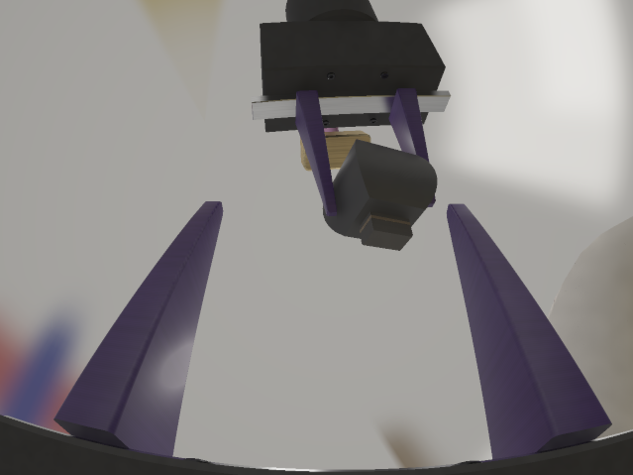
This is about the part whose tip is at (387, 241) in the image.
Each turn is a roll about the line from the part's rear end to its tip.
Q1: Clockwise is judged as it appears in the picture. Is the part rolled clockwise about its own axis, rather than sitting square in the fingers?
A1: Yes
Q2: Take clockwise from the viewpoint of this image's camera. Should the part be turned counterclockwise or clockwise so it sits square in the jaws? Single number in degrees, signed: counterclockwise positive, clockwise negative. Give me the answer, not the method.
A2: 17
